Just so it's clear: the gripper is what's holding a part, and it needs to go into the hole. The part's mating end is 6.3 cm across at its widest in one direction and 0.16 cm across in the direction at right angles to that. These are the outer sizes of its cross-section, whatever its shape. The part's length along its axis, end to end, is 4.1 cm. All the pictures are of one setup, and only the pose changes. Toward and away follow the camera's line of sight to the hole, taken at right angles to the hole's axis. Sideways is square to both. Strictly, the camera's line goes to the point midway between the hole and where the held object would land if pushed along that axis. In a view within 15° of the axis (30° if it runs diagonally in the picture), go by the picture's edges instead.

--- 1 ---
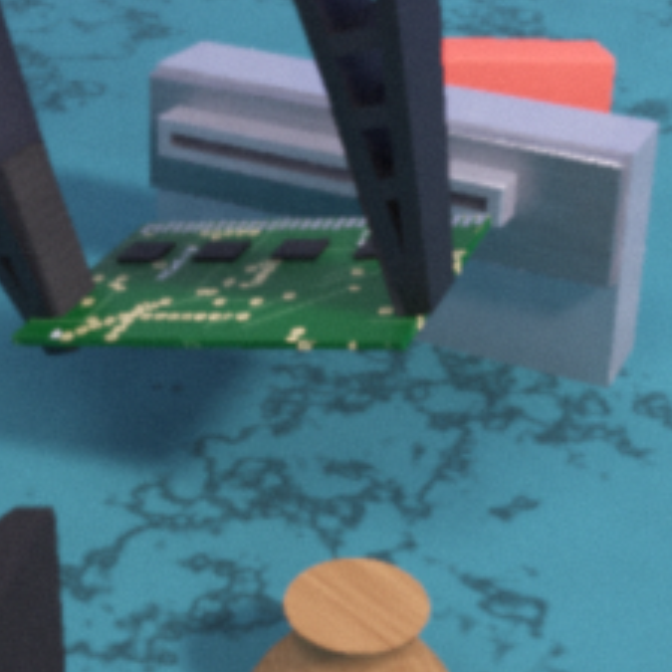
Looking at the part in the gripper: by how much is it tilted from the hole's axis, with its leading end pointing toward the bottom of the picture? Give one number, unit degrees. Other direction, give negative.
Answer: -5

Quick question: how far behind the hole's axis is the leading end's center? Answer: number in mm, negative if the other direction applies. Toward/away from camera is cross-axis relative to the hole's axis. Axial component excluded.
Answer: -8

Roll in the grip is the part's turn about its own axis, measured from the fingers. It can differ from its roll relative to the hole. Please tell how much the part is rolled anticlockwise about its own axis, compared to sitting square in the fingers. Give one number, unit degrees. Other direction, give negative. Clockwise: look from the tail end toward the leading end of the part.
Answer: -6

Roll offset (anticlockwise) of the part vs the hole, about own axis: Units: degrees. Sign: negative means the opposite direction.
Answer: +13
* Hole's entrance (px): (321, 170)
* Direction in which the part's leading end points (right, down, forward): [0.36, -0.34, 0.87]

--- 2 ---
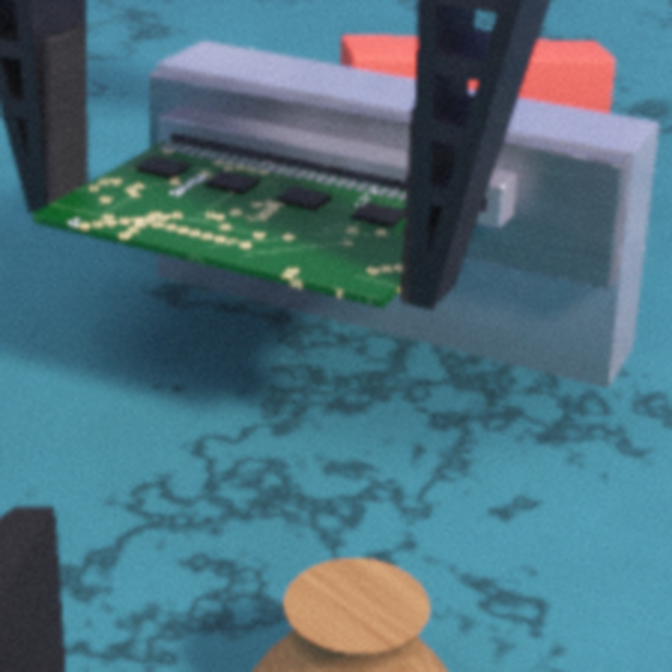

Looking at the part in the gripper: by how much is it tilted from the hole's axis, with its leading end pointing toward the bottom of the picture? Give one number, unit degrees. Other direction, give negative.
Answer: 0

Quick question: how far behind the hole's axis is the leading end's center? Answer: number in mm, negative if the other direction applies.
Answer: 0

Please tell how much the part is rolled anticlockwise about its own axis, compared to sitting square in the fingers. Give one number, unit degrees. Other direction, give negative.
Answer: 0

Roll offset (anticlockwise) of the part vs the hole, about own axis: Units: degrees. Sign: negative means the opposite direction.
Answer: 0
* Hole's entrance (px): (321, 170)
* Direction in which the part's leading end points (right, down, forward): [0.41, -0.28, 0.87]

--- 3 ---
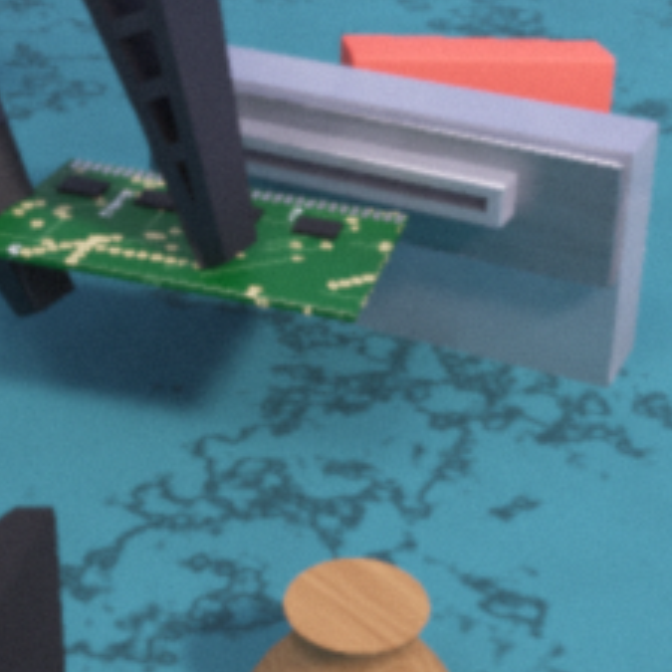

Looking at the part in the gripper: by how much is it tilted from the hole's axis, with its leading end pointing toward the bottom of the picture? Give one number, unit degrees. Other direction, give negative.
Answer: -7

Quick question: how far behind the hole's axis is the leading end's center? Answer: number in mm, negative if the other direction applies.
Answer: +10

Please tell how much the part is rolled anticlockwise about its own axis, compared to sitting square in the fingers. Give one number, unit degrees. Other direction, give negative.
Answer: -29

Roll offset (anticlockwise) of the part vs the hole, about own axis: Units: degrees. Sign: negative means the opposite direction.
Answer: -2
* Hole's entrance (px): (321, 170)
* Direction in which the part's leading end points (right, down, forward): [0.22, -0.29, 0.93]
